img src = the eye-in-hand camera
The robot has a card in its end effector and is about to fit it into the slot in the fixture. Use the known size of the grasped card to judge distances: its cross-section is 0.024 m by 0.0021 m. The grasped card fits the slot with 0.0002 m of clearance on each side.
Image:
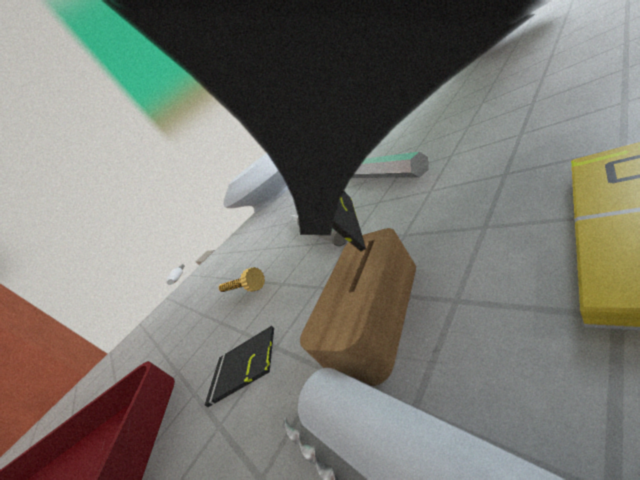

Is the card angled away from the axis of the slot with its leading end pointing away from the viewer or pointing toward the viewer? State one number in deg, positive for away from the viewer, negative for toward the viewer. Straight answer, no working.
23
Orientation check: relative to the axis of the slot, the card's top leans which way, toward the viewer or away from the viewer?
toward
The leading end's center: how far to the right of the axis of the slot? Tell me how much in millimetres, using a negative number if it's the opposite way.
6
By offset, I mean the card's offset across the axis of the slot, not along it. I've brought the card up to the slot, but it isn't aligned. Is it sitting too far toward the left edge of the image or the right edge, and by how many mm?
The right edge, 6 mm
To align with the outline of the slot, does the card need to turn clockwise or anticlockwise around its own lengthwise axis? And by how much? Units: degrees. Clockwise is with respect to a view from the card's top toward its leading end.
clockwise, 20 degrees
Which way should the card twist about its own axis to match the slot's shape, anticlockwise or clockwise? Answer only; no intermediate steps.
clockwise
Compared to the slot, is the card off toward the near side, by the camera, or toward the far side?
Toward the far side, 10 mm.
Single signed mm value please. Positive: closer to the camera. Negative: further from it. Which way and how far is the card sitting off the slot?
-10
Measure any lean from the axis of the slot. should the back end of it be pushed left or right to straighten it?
right
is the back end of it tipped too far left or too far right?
left
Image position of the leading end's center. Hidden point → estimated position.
(356, 223)
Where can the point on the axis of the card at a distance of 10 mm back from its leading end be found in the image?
(340, 209)
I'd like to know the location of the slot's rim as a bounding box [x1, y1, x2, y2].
[347, 239, 374, 292]
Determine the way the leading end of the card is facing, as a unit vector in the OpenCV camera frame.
[0.59, 0.42, 0.69]
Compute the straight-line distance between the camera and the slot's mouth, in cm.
9.5 cm
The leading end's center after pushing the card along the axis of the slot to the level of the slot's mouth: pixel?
(368, 241)
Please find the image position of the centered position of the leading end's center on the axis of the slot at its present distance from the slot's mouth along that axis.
(348, 245)
